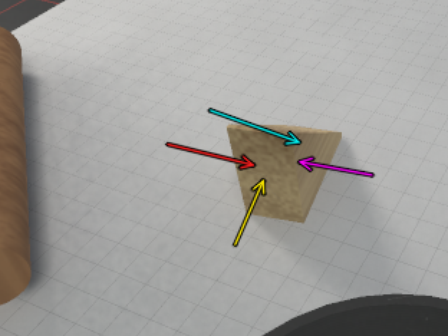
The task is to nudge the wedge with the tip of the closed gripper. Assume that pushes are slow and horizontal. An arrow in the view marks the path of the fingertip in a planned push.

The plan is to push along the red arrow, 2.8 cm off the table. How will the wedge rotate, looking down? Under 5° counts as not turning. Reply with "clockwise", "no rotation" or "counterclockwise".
counterclockwise
